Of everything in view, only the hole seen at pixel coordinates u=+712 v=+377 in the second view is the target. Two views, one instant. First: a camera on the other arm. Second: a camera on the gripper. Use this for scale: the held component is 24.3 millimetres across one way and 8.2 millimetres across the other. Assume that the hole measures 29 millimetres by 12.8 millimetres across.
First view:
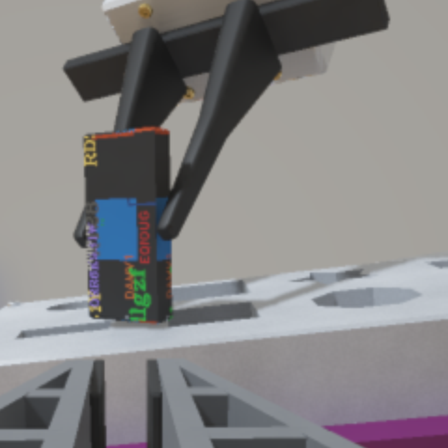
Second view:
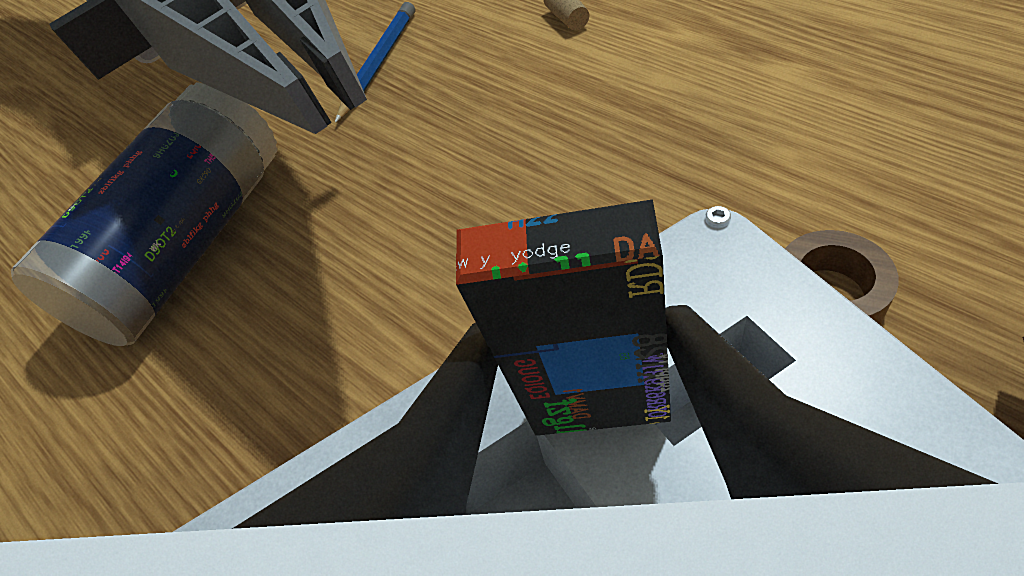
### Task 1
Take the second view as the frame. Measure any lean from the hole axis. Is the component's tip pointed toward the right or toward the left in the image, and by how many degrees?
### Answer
Toward the right, 3°
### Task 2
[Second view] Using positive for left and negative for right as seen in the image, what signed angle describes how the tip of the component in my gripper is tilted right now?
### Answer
-3°
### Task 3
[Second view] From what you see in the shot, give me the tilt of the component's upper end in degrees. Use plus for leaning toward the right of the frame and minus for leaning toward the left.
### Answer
-3°
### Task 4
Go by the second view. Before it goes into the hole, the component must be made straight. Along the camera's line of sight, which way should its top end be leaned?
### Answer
Away from the camera
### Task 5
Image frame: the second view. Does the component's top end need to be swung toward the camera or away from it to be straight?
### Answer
The top end needs to be swung away from the camera.
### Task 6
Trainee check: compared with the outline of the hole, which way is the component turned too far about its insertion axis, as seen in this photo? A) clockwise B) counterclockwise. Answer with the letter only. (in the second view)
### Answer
A
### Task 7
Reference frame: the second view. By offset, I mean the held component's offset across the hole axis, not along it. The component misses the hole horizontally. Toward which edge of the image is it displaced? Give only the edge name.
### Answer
left
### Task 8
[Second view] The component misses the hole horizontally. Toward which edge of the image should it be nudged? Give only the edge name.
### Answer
right
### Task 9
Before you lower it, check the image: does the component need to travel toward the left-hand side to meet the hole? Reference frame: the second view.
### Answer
No
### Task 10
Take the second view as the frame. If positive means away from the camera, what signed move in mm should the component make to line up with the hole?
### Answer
+9.0 mm
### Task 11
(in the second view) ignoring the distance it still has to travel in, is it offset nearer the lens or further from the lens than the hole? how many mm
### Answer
nearer the lens, 9.0 mm
